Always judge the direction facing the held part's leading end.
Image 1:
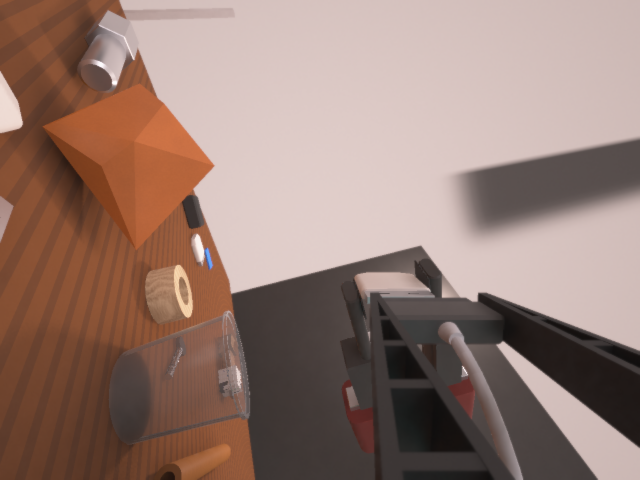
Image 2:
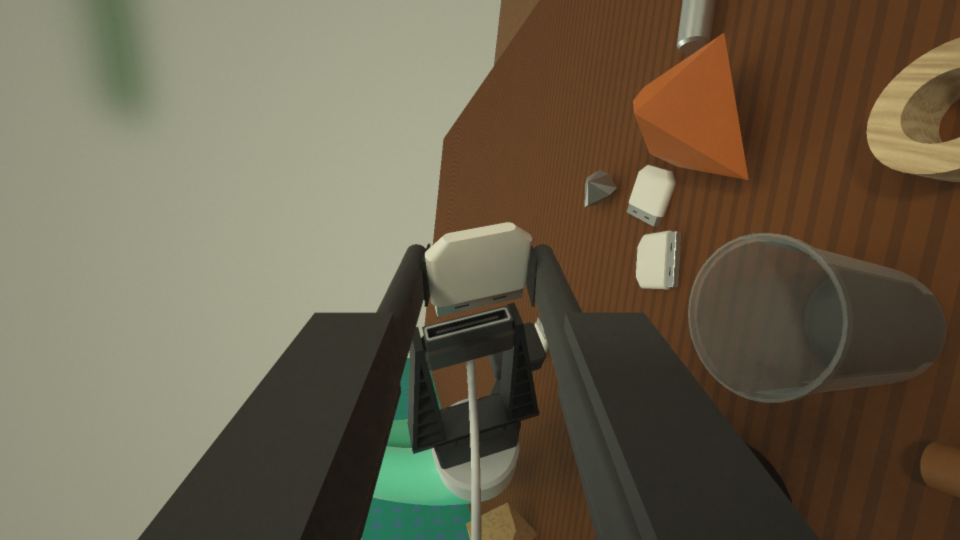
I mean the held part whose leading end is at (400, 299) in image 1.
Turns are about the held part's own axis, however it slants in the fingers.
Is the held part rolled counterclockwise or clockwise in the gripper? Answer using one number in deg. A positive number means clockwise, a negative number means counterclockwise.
+17
